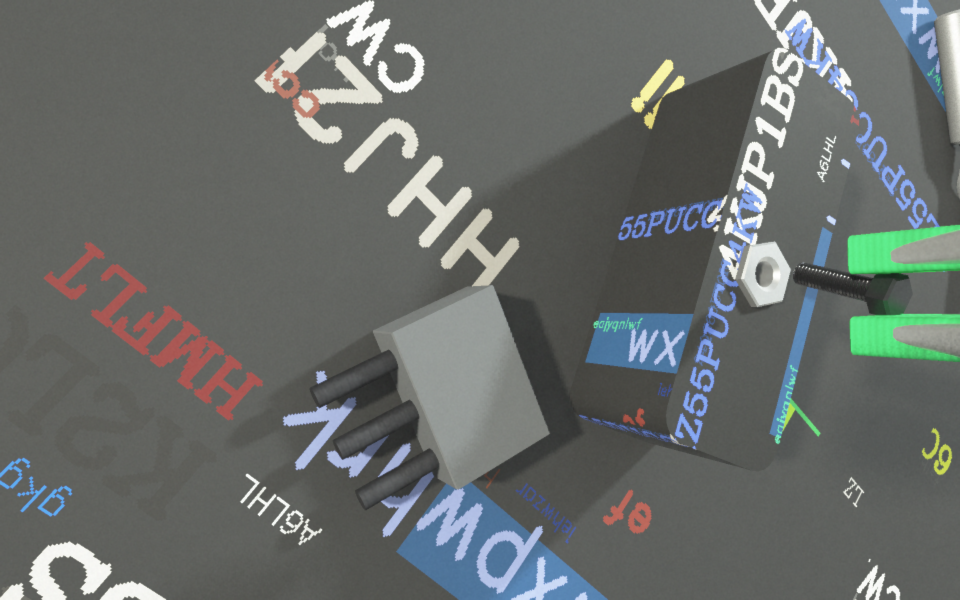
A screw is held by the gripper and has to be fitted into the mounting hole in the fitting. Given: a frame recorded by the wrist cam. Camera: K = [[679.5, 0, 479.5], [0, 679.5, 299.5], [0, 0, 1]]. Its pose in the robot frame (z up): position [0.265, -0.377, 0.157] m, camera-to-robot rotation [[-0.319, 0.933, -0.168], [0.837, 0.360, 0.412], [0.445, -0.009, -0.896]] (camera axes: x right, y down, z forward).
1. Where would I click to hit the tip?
(800,273)
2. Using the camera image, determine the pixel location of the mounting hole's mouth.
(767,274)
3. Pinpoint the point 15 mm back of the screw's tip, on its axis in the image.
(866,289)
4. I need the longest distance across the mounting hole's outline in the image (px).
27
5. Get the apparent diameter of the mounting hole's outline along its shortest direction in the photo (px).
19
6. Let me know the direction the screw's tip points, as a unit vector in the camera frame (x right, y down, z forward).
[-0.47, -0.24, 0.85]
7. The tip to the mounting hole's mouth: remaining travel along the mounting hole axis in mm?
7.3 mm
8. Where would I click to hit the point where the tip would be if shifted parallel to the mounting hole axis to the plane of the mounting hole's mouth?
(772,274)
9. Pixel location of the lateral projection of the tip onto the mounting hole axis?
(795,272)
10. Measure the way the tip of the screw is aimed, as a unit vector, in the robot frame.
[-0.22, -0.13, -0.97]
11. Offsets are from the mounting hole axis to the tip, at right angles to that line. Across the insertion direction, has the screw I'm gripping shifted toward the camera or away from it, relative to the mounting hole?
It has shifted away from the camera.
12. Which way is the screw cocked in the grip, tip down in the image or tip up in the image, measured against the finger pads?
Up
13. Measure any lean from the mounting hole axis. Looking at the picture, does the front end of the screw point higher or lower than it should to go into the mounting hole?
higher
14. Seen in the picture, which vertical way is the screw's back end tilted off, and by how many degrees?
Down, 15°
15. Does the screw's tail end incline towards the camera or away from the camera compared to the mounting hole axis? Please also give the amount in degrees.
2 degrees away
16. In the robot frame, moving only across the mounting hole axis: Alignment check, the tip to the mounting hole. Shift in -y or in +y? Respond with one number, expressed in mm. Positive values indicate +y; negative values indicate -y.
-1.3
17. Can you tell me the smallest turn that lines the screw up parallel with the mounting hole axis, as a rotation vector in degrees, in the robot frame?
[7, -13, 0]
